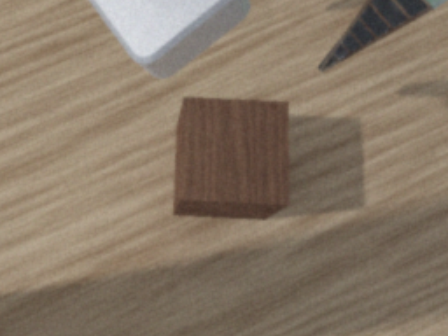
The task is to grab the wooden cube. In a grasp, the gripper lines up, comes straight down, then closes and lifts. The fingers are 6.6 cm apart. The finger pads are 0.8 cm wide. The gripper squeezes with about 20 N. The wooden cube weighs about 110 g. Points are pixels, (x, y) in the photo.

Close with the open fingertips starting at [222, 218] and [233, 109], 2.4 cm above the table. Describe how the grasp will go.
It's held firmly, and lifts cleanly.
